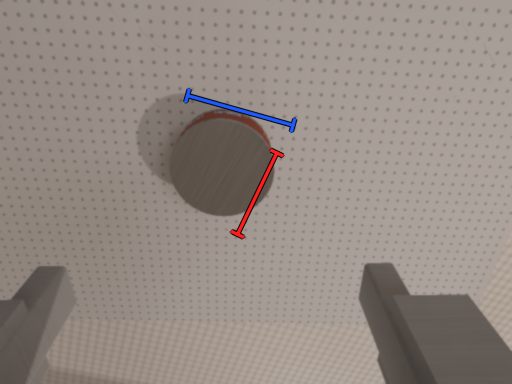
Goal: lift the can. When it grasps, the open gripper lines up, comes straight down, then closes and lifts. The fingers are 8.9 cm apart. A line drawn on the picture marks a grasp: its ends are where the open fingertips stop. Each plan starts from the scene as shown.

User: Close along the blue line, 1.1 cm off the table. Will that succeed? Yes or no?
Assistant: No

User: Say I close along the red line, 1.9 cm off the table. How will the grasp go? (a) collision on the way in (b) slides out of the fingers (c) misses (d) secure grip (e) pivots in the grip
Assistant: a
